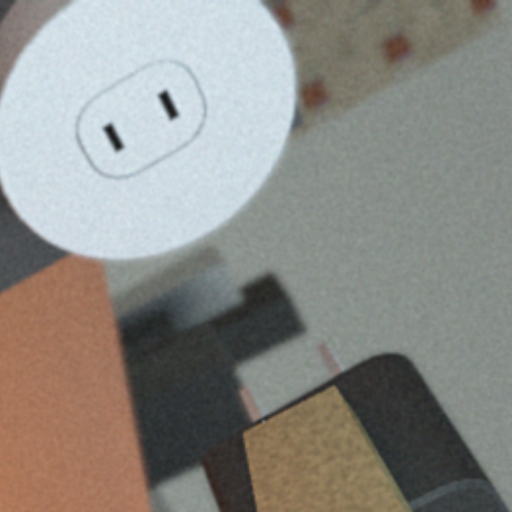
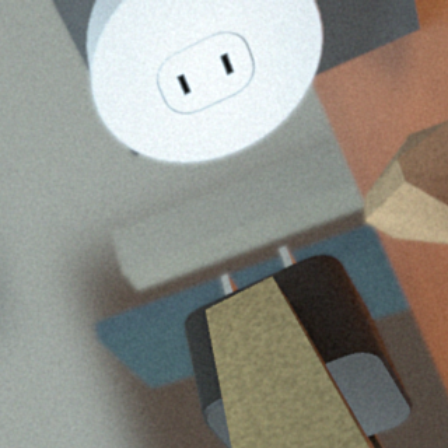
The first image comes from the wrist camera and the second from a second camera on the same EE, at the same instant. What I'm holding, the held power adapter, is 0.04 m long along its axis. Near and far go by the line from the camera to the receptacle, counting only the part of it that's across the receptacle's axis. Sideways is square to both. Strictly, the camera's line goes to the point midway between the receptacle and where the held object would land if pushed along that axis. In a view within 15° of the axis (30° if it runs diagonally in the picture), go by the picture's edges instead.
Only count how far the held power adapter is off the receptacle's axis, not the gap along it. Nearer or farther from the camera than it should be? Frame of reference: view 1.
farther
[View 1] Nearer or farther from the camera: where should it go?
nearer
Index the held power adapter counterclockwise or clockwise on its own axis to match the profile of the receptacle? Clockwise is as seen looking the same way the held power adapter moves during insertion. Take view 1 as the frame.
Clockwise
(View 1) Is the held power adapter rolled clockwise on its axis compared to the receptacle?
No
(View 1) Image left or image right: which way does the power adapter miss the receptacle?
Image right
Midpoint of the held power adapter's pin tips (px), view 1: [289, 376]
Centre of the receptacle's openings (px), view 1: [140, 121]
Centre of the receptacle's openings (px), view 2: [205, 74]
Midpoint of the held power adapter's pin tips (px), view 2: [258, 269]
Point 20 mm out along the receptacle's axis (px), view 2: [217, 111]
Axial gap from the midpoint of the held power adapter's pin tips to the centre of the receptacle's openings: 86.2 mm
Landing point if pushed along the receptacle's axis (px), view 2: [194, 68]
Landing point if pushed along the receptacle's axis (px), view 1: [155, 128]
